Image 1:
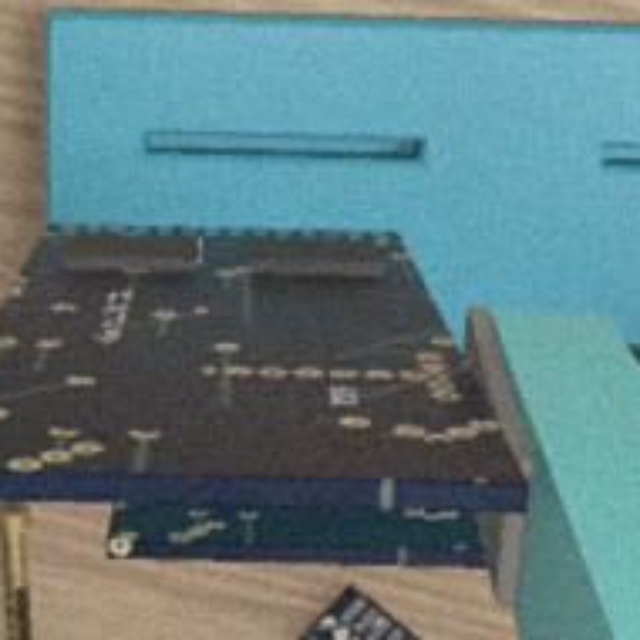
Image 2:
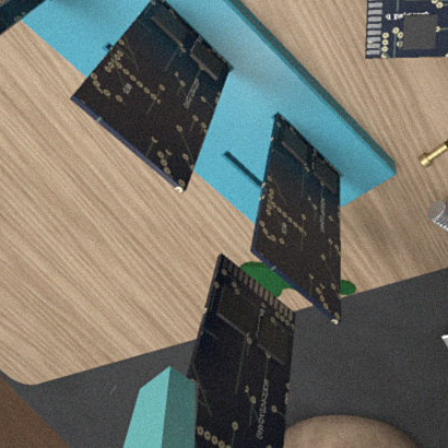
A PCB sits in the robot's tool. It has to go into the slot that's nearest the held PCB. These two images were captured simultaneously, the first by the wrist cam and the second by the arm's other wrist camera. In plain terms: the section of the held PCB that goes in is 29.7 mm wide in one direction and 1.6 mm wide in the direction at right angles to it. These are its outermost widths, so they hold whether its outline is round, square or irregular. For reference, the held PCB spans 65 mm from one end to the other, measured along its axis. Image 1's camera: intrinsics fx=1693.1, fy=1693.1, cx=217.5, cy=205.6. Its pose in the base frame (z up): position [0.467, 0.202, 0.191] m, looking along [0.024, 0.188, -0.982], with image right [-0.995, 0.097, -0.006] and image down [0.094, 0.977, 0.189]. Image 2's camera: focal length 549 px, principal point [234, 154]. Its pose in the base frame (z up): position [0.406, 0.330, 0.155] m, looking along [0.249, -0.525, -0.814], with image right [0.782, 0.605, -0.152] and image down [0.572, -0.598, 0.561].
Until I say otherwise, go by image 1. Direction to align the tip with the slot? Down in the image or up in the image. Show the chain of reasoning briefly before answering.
Tip at [223, 236], slot at [282, 148]
Gap along the axis ≈ 41.6 mm
Pushed straight in, it lands at [224, 157]
Its miss has a component of 9.1 px down in the image
Scale that way ≈ 9.02 px/mm
Offset = 9.1 / 9.02 = 1.0 mm
Final answer: Up
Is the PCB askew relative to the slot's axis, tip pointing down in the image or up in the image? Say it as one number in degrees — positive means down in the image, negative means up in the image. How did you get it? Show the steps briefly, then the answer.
Tip at [223, 236]
50 mm back along its center line: [218, 401]
If it were straight, that would be at [220, 419]
The difference has a component of 17.7 px up in the image
At about 17.01 px/mm, that's 17.7 / 17.01 = 1.0 mm
Its rear end leans asin(1.0 / 50) = 1° that way, so its tip points down in the image
Final answer: 1
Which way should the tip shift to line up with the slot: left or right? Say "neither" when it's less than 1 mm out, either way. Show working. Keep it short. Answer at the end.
Tip at [223, 236], slot at [282, 148]
Gap along the axis ≈ 41.6 mm
Pushed straight in, it lands at [224, 157]
Its miss has a component of 58.3 px left
Scale that way ≈ 9.13 px/mm
Offset = 58.3 / 9.13 = 6.4 mm
Final answer: Right
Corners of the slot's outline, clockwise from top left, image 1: [145, 135], [421, 142], [420, 161], [144, 154]
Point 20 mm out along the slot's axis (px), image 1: [289, 180]
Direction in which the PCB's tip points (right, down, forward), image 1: [0.01, -0.17, 0.99]
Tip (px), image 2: [258, 284]
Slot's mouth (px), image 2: [257, 182]
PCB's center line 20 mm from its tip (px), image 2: [247, 345]
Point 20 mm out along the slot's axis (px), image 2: [249, 221]
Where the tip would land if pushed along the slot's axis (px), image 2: [272, 192]
